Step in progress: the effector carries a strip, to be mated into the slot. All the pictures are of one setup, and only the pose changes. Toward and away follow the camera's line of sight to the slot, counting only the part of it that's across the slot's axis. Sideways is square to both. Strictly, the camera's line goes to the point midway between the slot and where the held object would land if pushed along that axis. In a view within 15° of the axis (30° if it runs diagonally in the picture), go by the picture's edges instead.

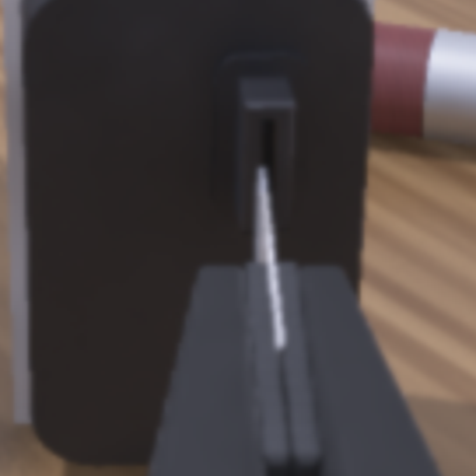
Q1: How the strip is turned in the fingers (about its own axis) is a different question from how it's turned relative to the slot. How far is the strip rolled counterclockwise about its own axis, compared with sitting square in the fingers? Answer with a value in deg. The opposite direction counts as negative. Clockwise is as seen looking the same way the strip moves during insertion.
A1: 0

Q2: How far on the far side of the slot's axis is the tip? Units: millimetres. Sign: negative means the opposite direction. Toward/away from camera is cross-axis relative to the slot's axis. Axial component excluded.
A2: -0.4
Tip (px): (259,215)
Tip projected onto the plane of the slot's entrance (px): (249,169)

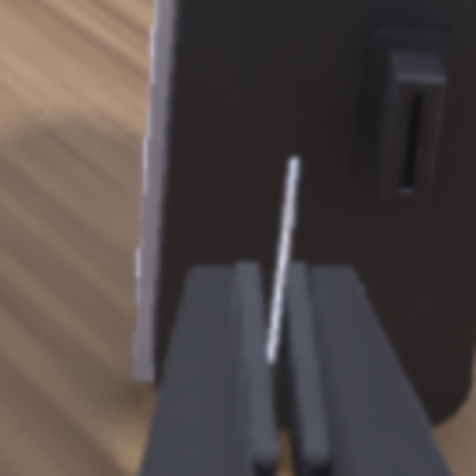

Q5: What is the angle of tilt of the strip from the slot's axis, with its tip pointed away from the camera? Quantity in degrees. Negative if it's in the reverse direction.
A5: -5

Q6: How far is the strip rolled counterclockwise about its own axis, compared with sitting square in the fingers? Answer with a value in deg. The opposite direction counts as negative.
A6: -1

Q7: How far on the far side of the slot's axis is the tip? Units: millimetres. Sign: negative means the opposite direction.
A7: -3.2
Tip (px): (290,202)
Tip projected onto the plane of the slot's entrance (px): (281,136)

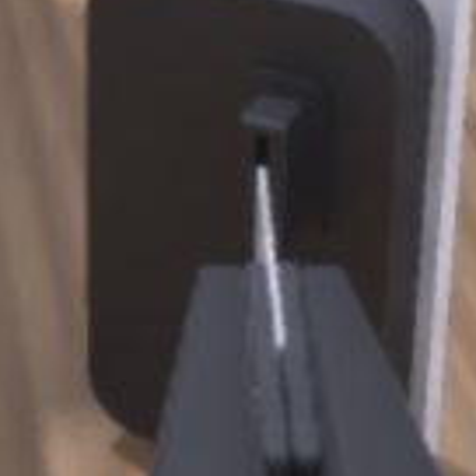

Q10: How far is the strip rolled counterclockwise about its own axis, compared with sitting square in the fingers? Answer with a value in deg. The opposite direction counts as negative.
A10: 0

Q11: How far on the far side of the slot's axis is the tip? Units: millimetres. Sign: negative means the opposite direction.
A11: -4.1
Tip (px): (259,215)
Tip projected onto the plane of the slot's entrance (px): (297,172)

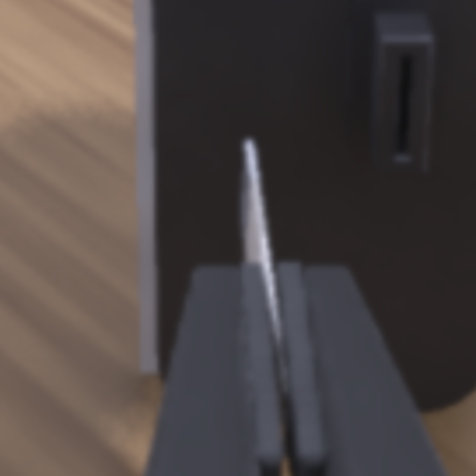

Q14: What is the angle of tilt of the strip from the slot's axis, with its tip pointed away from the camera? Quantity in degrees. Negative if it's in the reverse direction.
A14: -20

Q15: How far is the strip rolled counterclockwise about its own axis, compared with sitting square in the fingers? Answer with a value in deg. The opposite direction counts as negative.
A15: -1

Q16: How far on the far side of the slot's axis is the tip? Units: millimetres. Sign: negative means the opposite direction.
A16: +1.1
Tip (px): (246,178)
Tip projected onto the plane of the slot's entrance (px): (242,145)

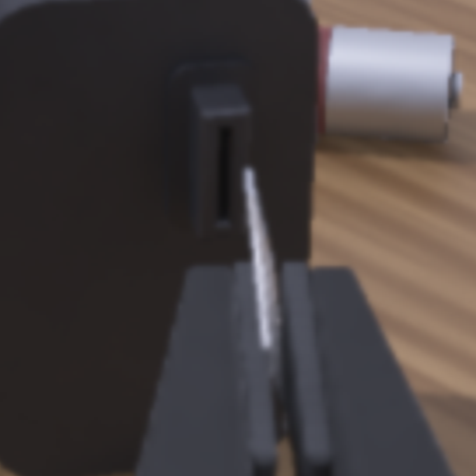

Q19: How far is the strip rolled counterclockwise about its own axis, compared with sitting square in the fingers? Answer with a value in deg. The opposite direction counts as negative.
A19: +13

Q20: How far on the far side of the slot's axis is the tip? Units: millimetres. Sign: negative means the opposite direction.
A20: -1.3
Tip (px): (259,215)
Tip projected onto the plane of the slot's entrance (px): (234,159)

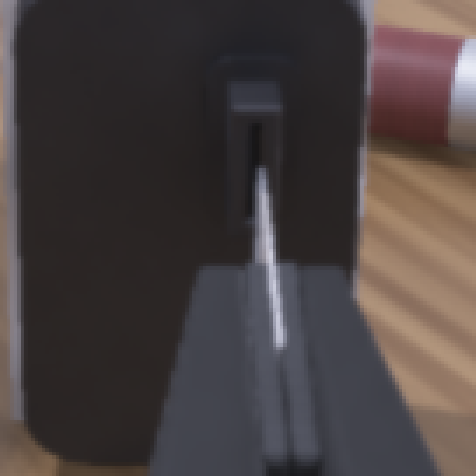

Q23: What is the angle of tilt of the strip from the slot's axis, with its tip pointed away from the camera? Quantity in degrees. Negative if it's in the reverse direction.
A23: 0

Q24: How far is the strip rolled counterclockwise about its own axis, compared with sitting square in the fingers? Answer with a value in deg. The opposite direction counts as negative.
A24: 0

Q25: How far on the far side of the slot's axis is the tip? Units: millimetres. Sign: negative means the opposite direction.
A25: 0.0
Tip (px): (259,215)
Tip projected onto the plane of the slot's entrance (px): (255,173)

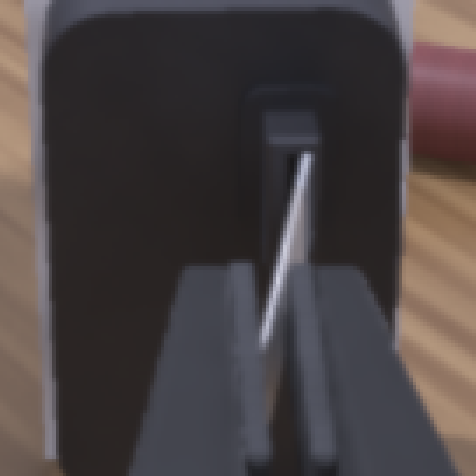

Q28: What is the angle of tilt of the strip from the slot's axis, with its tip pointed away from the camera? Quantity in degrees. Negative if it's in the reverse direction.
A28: -9

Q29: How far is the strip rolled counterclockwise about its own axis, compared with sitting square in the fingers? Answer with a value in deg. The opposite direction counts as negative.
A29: +4

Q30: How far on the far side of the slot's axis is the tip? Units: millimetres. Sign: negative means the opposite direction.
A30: -1.7
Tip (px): (308,195)
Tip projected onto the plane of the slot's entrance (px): (307,188)

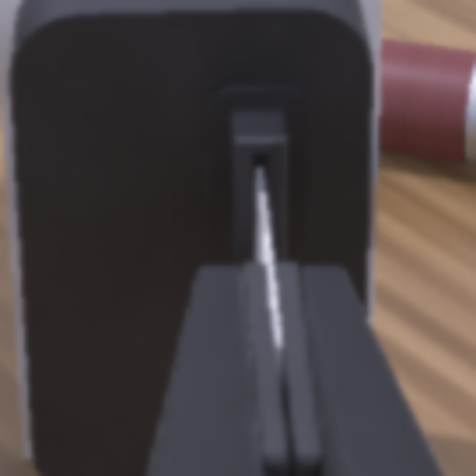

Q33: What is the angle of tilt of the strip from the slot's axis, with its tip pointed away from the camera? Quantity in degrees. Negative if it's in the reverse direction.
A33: 0

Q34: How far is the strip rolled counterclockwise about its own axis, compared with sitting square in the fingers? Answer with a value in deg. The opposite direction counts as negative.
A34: +2

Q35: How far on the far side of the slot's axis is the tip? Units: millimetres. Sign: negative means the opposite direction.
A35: 0.0
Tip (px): (259,215)
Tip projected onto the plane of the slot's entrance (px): (258,207)
